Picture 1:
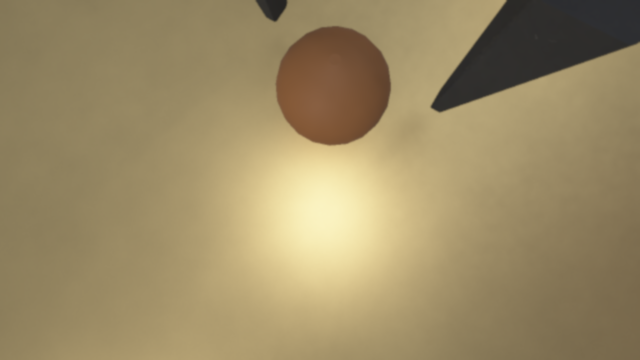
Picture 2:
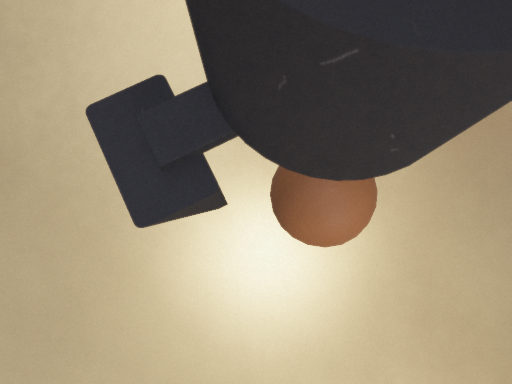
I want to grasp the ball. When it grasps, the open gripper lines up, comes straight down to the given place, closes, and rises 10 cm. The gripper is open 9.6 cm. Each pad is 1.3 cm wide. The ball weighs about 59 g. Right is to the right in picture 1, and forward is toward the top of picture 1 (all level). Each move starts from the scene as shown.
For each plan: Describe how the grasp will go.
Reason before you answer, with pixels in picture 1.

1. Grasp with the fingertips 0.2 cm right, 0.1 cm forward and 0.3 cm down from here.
Open fingertips: (284, 15) and (436, 97)
Their height above the table: 1.6 cm
Way in: clear.
The fingers overlap it by 3.0 cm from their tips.
They meet a corner or a slope.
That's too steep for friction to hold.
Answer: It slips out as the fingers close.

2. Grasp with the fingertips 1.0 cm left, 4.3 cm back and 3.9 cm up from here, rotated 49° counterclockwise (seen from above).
Open fingertips: (231, 137) and (453, 68)
Their height above the table: 5.8 cm
Way in: clear.
Between the pads: nothing. They close 0.5 cm short of it.
Answer: The fingers miss it, and close on air.
